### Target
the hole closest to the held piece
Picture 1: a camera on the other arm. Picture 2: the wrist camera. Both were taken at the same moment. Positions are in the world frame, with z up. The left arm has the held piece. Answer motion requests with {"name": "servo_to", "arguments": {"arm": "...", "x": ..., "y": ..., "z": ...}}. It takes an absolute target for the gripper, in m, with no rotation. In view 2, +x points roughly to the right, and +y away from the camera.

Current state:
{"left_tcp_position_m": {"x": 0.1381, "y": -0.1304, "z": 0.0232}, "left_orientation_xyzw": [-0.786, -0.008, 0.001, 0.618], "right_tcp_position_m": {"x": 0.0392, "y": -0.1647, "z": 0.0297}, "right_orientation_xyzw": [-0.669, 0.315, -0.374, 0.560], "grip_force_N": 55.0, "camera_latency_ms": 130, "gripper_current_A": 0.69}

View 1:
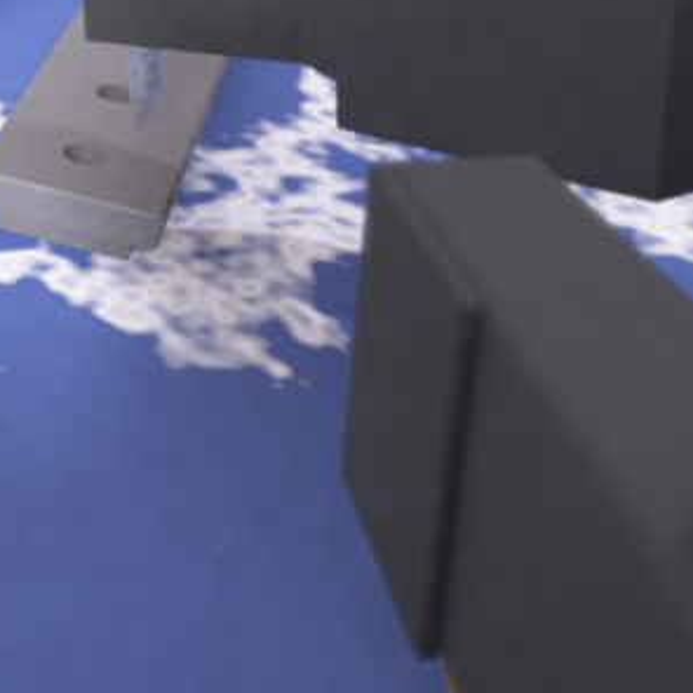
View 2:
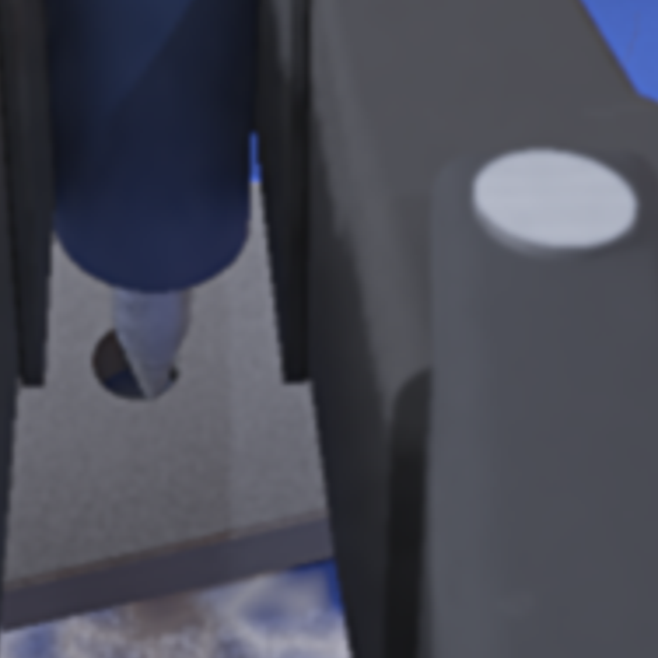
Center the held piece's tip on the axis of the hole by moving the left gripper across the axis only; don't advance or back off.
{"name": "servo_to", "arguments": {"arm": "left", "x": 0.1371, "y": -0.1238, "z": 0.0232}}
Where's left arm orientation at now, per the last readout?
[-0.786, -0.008, 0.001, 0.618]
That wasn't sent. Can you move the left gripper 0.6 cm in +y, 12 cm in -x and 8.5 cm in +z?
{"name": "servo_to", "arguments": {"arm": "left", "x": 0.0181, "y": -0.1244, "z": 0.1082}}
